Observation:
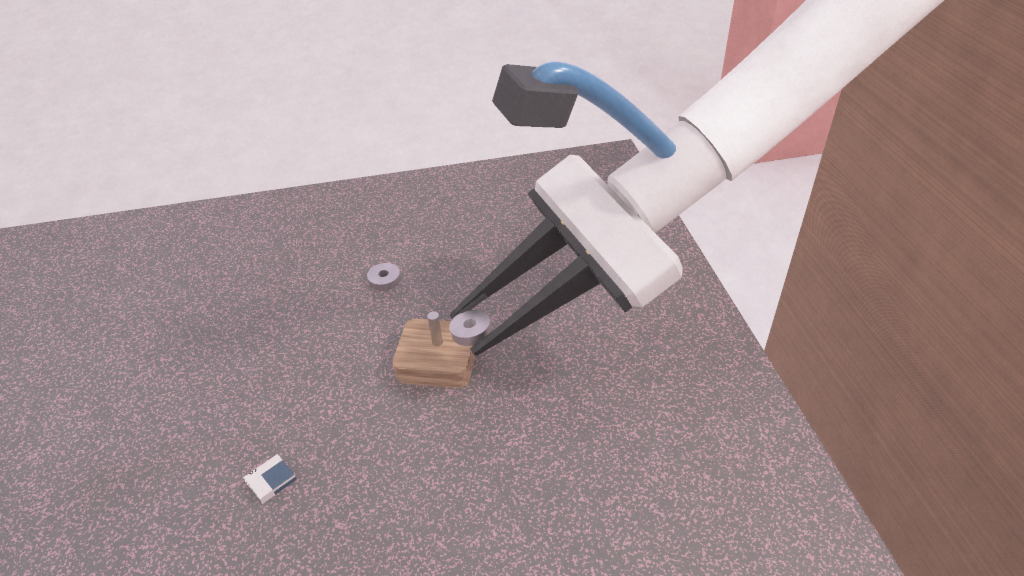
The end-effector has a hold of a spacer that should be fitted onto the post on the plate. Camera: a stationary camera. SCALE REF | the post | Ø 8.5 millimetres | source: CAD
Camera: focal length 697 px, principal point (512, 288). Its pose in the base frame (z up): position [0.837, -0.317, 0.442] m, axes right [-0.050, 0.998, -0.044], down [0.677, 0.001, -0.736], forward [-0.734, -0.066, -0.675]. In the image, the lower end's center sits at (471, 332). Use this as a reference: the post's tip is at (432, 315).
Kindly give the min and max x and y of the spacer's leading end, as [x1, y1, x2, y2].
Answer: [451, 318, 491, 346]
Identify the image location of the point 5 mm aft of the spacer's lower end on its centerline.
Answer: (470, 326)
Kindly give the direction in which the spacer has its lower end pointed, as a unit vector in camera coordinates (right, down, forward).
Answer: [0.17, 0.78, 0.60]
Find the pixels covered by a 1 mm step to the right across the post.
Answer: 1.3
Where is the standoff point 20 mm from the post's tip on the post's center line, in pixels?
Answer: (429, 296)
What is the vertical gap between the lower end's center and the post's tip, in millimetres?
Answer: 11.3 mm
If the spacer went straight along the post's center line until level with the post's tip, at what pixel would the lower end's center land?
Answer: (473, 342)
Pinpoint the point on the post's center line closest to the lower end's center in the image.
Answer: (431, 304)
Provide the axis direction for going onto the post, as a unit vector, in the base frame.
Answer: [0.00, 0.00, -1.00]
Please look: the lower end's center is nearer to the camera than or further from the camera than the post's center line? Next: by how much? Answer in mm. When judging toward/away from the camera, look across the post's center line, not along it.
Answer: nearer, 34.4 mm
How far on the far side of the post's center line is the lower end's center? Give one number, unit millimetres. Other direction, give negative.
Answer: -34.4
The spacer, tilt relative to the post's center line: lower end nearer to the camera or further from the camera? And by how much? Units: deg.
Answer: nearer, 6°
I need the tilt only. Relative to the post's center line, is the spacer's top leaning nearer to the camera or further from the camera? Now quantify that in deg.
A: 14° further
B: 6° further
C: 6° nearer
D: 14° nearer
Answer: B
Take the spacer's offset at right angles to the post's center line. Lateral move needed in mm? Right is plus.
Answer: -26.3 mm
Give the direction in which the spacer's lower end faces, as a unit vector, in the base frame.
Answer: [0.07, 0.13, -0.99]
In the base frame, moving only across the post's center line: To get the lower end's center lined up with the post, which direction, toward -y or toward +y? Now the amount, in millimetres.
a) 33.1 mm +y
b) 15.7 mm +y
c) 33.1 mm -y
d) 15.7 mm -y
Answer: c
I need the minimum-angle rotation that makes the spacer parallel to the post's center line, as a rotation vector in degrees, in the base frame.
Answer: [-7, 4, 0]
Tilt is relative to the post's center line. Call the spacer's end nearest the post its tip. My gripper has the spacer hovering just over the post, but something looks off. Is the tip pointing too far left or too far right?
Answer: Too far right.
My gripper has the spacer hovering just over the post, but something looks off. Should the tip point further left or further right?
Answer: Further left.
